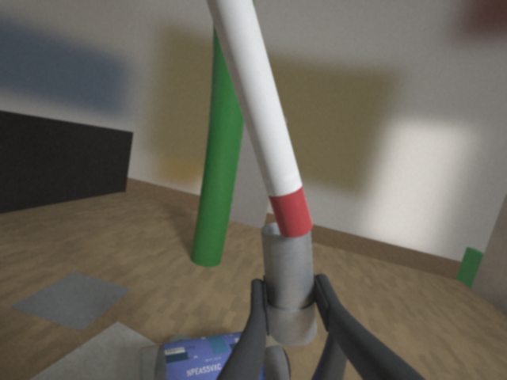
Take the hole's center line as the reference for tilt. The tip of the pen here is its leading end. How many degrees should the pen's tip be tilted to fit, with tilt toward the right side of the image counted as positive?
-11°

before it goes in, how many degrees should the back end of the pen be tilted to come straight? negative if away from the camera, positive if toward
-10°

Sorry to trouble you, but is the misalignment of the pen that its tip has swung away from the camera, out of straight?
Yes

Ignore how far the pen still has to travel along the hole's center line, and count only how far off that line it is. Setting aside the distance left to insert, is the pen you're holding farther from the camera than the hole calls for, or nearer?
Nearer

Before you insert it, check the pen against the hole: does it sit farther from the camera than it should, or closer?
Closer

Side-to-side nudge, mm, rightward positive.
-3.7 mm

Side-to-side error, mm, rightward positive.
3.7 mm

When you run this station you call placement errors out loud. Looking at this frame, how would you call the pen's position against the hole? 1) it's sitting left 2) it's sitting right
2
